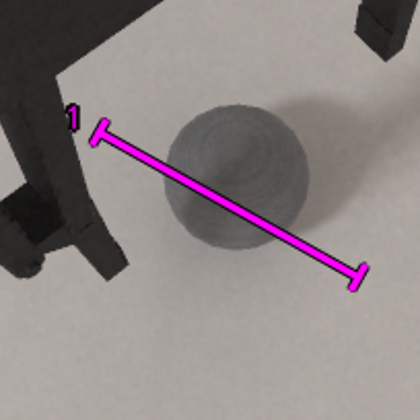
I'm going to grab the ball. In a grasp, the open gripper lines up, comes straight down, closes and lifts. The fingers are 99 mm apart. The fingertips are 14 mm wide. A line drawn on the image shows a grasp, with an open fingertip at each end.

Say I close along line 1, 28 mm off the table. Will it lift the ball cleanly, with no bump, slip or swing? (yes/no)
yes
